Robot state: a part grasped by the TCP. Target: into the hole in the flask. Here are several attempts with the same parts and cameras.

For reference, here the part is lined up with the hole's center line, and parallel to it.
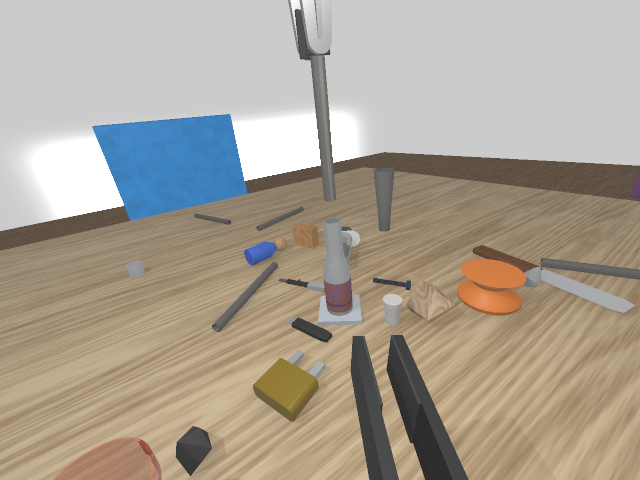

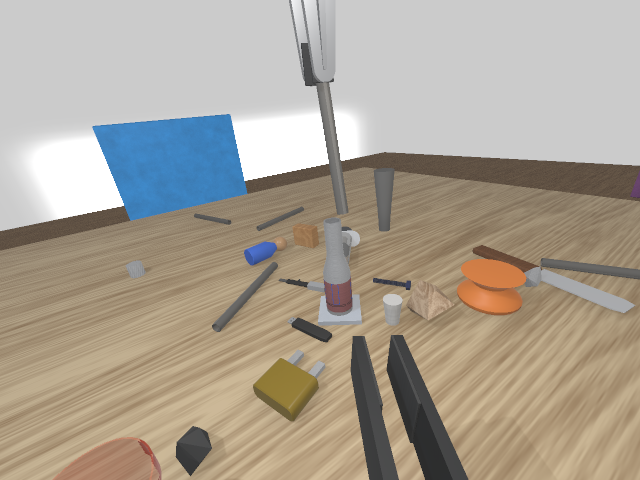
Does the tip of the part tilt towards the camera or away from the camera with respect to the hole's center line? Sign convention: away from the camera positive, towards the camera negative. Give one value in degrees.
-9

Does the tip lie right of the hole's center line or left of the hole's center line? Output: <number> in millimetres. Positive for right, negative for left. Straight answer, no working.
10
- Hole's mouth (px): [332, 220]
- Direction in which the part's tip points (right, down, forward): [0.17, 0.95, 0.26]

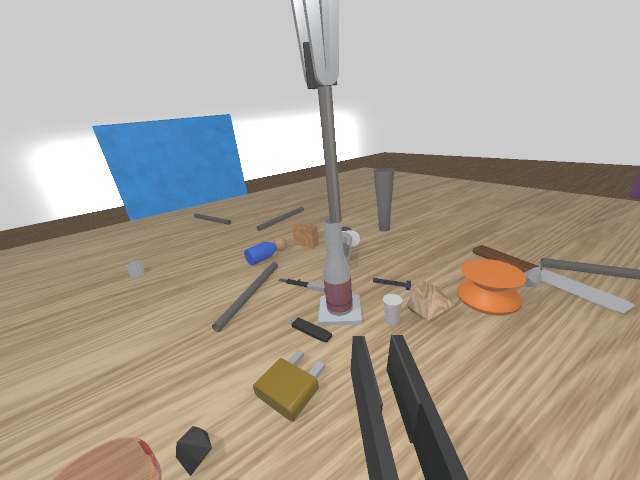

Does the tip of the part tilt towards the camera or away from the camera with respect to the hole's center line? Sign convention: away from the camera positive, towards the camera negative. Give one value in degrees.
0

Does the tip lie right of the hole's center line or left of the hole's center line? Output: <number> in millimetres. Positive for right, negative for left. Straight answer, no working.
3
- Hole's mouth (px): [332, 220]
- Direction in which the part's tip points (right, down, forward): [0.10, 0.91, 0.41]

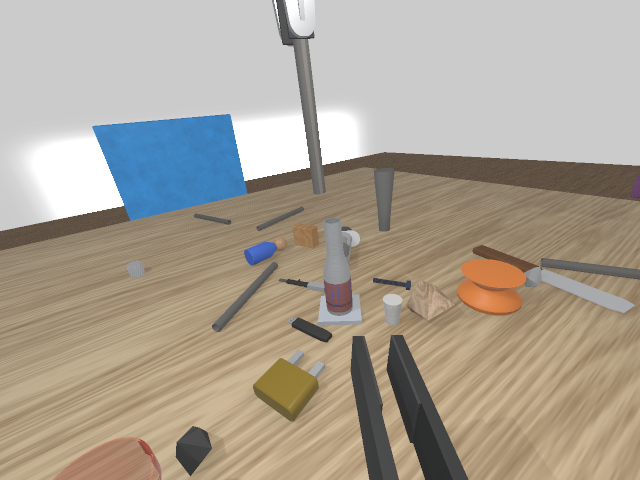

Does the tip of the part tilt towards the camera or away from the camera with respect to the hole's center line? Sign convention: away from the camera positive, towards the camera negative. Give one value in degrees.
3

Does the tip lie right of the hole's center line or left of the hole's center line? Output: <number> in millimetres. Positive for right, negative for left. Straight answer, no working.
-8
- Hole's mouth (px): [332, 220]
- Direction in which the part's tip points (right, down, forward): [0.12, 0.89, 0.45]

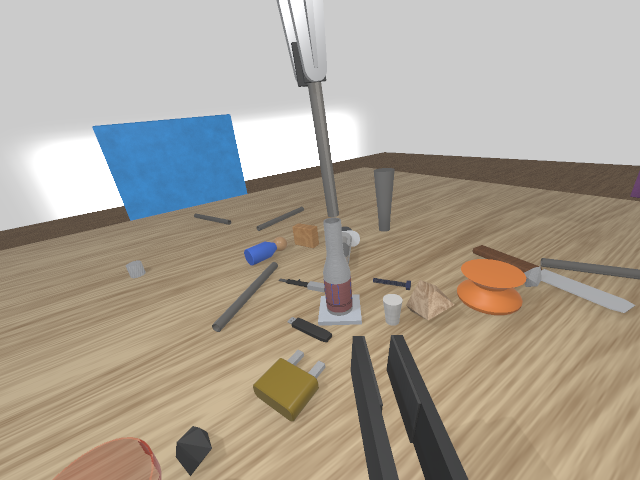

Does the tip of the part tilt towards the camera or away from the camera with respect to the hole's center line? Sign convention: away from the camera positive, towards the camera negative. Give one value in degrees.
-2

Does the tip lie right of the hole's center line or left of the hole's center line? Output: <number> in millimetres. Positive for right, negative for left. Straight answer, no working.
2
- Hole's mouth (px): [332, 220]
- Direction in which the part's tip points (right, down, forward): [0.16, 0.92, 0.37]

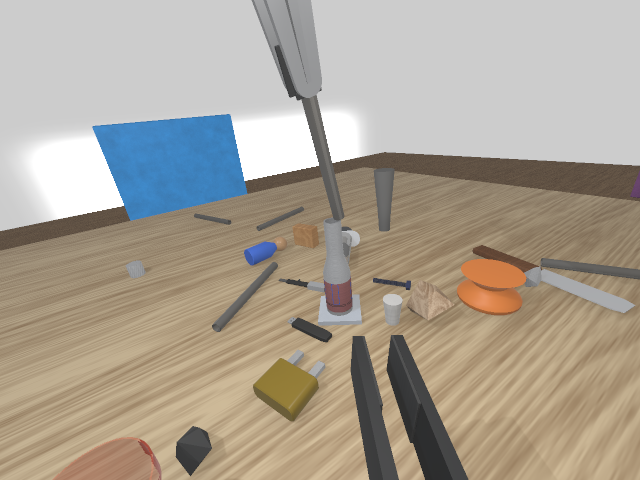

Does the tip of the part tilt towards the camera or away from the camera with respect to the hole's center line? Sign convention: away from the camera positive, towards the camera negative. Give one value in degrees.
19

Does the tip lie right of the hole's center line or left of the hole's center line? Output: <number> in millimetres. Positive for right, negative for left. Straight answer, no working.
6
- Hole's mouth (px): [332, 220]
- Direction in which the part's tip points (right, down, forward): [0.24, 0.71, 0.67]

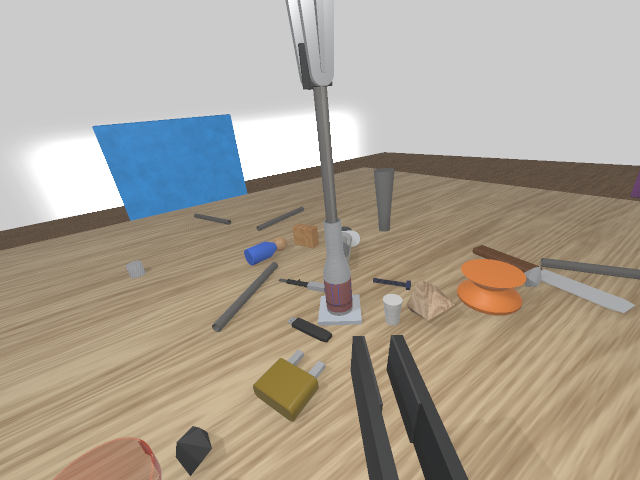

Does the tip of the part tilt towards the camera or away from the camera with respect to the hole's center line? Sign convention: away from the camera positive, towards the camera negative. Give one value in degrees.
0

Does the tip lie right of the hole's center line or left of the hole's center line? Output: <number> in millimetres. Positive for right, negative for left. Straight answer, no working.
0
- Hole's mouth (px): [332, 220]
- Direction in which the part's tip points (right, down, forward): [0.10, 0.91, 0.41]

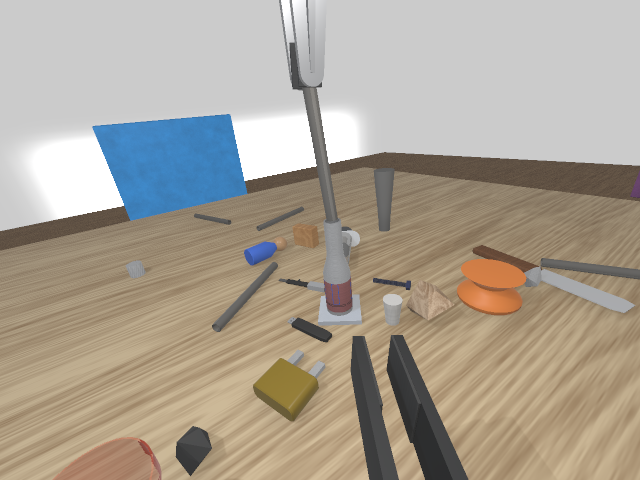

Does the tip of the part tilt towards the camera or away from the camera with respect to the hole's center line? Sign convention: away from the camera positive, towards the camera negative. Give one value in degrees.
3

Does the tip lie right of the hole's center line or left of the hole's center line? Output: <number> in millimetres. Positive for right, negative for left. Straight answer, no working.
0
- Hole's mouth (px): [332, 220]
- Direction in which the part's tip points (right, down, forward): [0.18, 0.87, 0.45]
